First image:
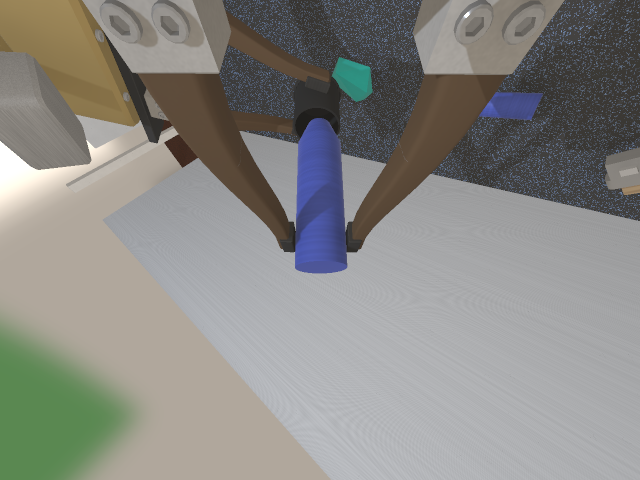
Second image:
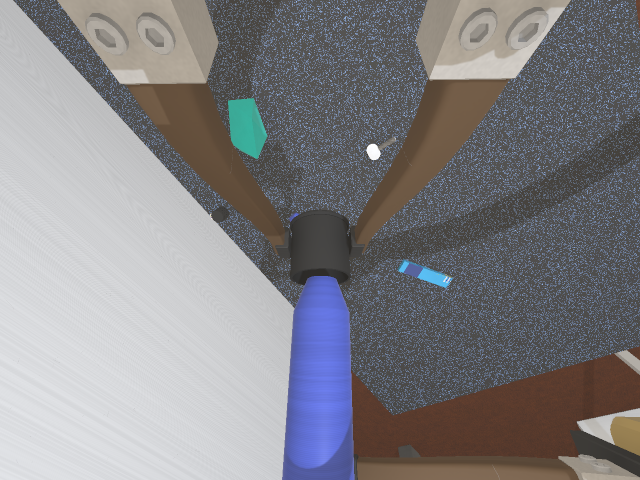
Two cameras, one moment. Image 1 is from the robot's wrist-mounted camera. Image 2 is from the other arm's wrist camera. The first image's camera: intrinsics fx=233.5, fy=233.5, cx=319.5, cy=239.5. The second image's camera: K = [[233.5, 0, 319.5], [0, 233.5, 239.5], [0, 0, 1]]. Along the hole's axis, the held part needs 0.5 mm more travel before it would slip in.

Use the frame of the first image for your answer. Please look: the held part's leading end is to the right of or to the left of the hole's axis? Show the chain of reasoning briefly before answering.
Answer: Leading end at x=319, y=127, hole at x=316, y=127
Gap along the axis ≈ 0.5 mm
Pushed straight in, it lands at x=319, y=127
Its miss has a component of 2.4 px to the right
Scale that way ≈ 1.39 px/mm
Offset = 2.4 / 1.39 = 1.7 mm
Answer: Right
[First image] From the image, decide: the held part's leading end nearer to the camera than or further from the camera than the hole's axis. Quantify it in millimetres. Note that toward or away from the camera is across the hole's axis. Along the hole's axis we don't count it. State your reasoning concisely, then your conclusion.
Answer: The first image: leading end at x=319, y=127, hole at x=316, y=127
The second image: leading end at x=321, y=279, hole at x=320, y=278
Let g be the gap along the axis, d the offset away from the first image's camera, and s the offset to the right in the first image
s ≈ 1.7 mm
In the first image it looks 0.1 mm out along the axis: 0.66 g + 0.75 d - 0.01 s = 0.1
In the second image it looks 0.9 mm out along the axis: 0.96 g + 0.09 d + 0.28 s = 0.9
Solving: g = 0.5 mm, d = -0.3 mm
Answer: 0.3 mm nearer
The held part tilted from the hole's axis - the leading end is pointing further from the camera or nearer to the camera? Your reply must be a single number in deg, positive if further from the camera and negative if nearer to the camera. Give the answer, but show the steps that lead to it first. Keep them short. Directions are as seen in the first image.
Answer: If it were straight, the held part would be seen about 41° from end-on
It's seen about 44° from end-on
Its tail end leans 44 - 41 = 3° further from the camera, so its leading end points nearer to the camera
Answer: -3
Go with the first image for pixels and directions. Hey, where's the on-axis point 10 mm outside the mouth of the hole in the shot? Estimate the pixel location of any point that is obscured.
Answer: x=316, y=137
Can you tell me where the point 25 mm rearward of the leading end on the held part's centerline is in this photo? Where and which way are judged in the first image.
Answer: x=319, y=155
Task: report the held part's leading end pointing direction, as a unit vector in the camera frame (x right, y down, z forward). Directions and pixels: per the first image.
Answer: [-0.01, -0.94, 0.35]
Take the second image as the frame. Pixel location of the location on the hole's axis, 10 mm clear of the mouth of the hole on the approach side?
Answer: x=320, y=296
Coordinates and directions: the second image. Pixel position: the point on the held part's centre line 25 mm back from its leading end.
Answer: x=321, y=327
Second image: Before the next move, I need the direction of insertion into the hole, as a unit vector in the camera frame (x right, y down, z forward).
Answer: [-0.01, -0.90, 0.44]
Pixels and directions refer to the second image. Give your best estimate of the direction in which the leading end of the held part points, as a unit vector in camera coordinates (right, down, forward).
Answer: [0.02, -0.91, 0.42]
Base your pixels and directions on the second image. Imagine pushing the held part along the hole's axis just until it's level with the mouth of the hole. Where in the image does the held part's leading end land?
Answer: x=321, y=279
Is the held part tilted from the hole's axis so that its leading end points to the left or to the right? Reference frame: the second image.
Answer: Right
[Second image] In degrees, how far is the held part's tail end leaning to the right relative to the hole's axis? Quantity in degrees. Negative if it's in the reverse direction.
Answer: -2
